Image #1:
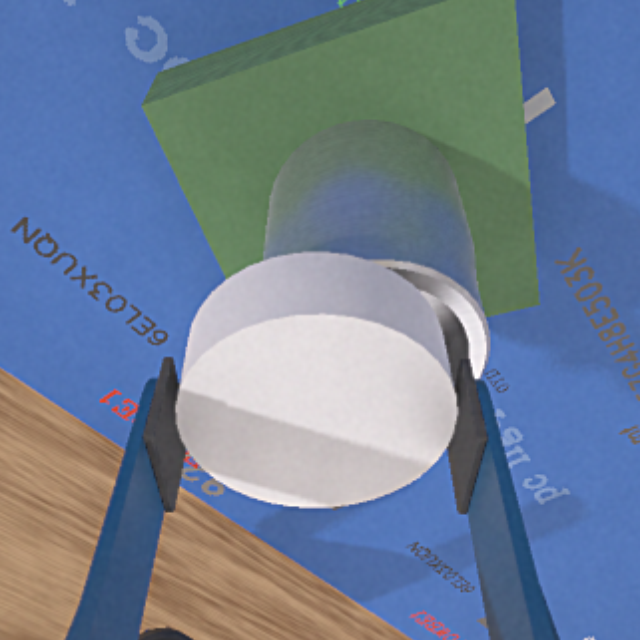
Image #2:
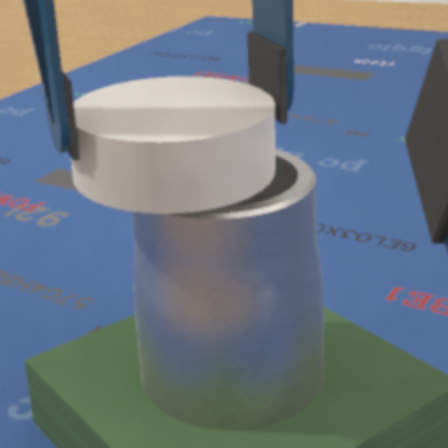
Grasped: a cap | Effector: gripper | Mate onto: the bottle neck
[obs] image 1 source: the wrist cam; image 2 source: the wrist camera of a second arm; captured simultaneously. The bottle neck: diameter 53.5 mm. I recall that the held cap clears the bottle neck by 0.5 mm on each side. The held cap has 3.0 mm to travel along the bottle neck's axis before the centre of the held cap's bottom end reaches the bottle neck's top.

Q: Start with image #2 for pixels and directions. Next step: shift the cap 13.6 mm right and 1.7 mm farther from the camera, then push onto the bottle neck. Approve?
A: Yes. It's already straight, so go ahead.
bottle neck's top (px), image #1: (374, 362)
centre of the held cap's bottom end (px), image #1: (316, 362)
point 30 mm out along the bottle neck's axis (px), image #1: (381, 460)
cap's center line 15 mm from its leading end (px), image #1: (316, 409)
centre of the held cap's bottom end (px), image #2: (173, 171)
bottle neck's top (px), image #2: (221, 175)
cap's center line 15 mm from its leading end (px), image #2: (171, 122)
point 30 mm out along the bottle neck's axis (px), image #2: (216, 76)
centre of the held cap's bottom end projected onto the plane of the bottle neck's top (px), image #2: (174, 180)
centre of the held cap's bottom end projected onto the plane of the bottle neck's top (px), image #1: (316, 353)
